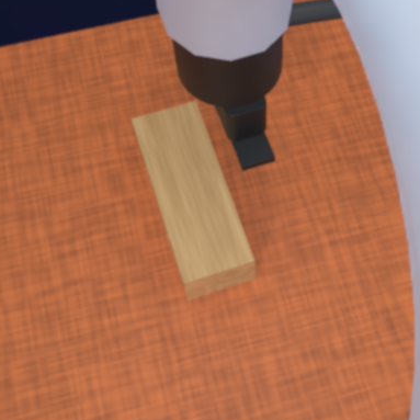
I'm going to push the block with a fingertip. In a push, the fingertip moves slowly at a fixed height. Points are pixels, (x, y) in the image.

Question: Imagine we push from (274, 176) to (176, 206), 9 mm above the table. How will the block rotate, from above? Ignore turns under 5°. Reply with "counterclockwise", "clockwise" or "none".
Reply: none
